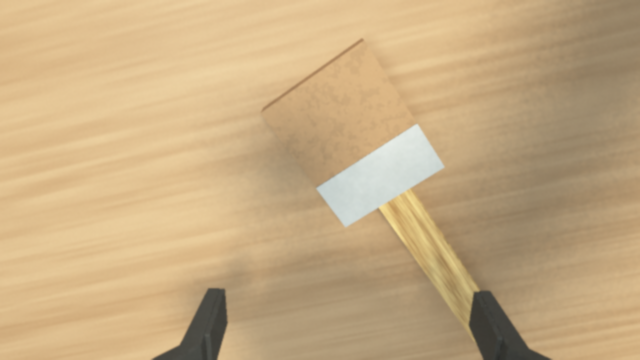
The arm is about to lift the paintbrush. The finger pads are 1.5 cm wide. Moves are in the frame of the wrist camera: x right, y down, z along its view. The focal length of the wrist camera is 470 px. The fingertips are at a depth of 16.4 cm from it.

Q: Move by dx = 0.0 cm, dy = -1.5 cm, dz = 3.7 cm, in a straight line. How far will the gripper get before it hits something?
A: All the way

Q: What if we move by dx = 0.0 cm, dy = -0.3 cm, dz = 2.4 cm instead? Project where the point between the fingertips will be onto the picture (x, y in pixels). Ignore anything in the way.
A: [344, 282]

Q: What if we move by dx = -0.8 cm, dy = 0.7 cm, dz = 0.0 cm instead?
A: [325, 326]

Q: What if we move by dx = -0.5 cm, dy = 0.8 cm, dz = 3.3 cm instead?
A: [331, 305]

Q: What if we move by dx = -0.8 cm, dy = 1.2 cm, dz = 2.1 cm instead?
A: [326, 322]

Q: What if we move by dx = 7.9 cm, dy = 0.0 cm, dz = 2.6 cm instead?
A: [539, 289]

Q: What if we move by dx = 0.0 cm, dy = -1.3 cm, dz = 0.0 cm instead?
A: [348, 269]

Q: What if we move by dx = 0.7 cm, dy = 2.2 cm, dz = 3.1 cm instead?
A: [360, 339]

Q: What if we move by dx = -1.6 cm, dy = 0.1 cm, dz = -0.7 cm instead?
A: [303, 315]
